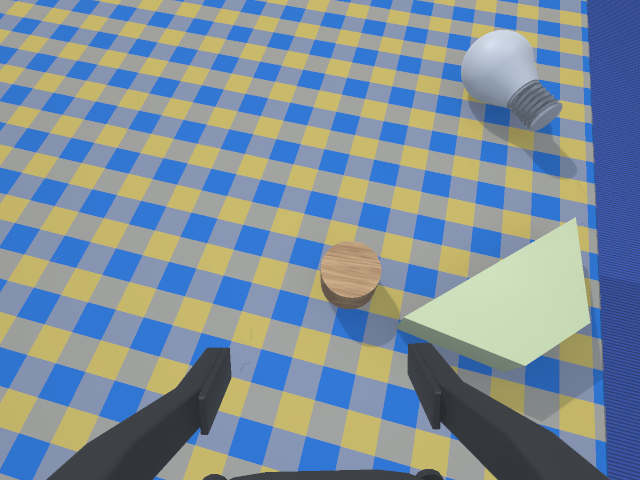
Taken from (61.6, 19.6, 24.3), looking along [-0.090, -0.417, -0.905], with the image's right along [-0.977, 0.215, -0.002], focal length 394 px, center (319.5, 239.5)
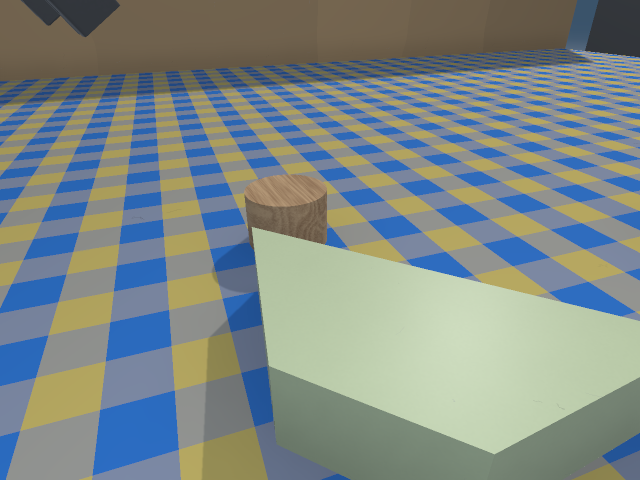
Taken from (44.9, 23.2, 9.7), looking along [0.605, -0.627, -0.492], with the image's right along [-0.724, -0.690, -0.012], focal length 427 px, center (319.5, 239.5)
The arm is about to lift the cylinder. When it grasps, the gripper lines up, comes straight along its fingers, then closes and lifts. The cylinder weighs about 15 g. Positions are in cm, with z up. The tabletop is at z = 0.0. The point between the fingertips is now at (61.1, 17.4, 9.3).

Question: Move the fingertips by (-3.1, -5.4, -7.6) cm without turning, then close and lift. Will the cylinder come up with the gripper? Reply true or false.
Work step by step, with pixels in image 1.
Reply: Open fingertips: (296, 279) and (403, 277)
Their height above the table: 1.6 cm
Way in: clear.
The fingers overlap it by 1.4 cm from their tips.
Width at the pads: 3.5 cm
Once gripped, the pads press on it head-on.
Weight: about 15 g
Center of mass: (349, 275)
The pads can hold that.
Answer: true

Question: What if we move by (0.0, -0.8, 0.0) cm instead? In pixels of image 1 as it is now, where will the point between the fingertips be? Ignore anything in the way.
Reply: (314, 339)

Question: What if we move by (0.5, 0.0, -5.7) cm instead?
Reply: (310, 379)
